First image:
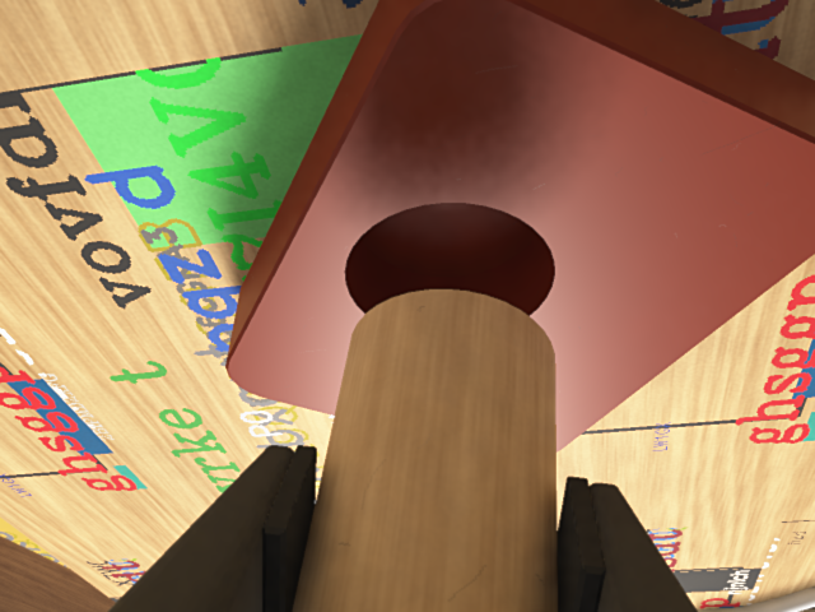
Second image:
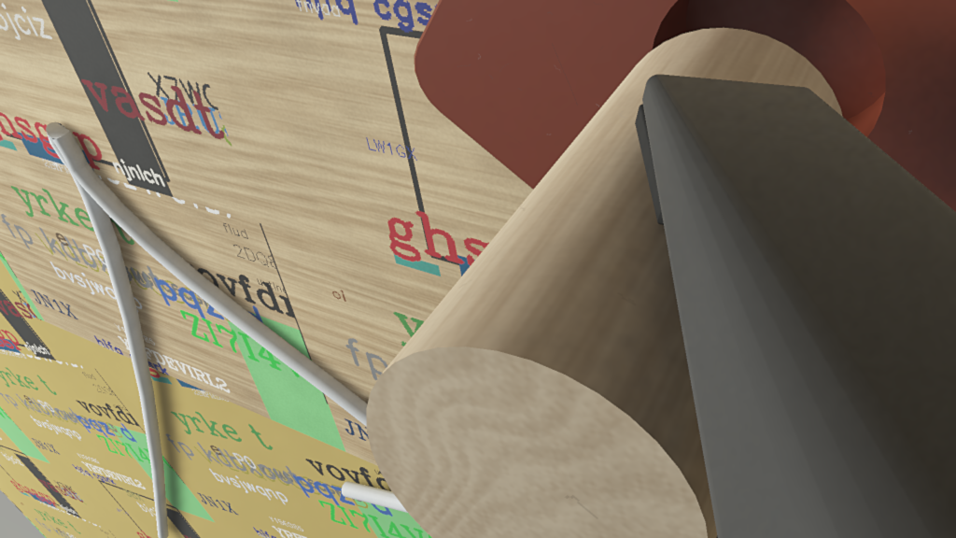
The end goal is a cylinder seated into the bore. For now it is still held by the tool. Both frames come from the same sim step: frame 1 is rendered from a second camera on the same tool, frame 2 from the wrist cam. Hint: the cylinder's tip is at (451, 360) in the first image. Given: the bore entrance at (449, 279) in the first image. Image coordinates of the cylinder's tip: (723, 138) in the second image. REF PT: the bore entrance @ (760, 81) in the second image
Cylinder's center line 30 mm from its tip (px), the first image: (430, 563)
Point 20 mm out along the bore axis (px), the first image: (451, 389)
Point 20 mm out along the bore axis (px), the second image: (710, 159)
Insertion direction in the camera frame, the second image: [0.50, -0.61, 0.61]
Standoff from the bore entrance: 15.1 mm
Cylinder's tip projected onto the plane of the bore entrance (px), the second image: (759, 81)
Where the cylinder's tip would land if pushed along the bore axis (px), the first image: (449, 279)

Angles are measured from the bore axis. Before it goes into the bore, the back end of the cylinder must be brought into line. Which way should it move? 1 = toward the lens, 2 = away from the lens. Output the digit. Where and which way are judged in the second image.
2

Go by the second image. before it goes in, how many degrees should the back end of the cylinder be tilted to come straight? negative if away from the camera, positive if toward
-6°

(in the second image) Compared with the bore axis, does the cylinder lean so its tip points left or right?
Left

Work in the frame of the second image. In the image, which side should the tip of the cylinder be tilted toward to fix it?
Right
